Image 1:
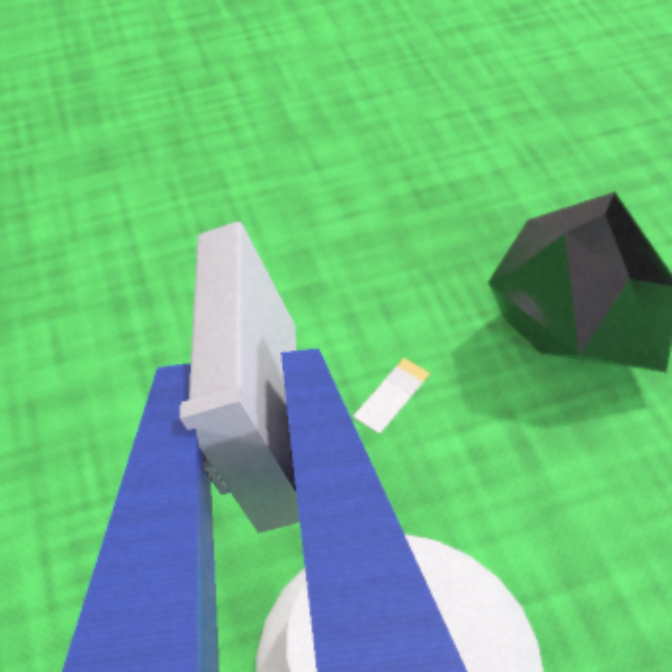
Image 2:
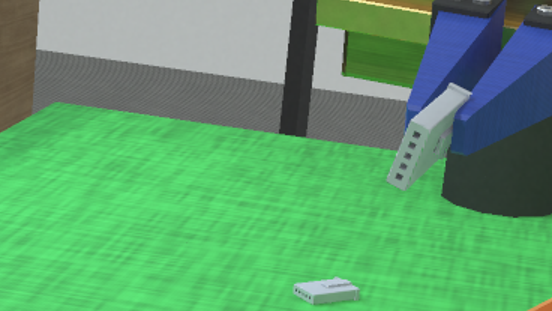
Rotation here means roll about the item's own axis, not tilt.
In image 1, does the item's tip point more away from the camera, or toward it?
Away
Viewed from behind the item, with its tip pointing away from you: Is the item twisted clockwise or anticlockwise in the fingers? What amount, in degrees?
16° anticlockwise
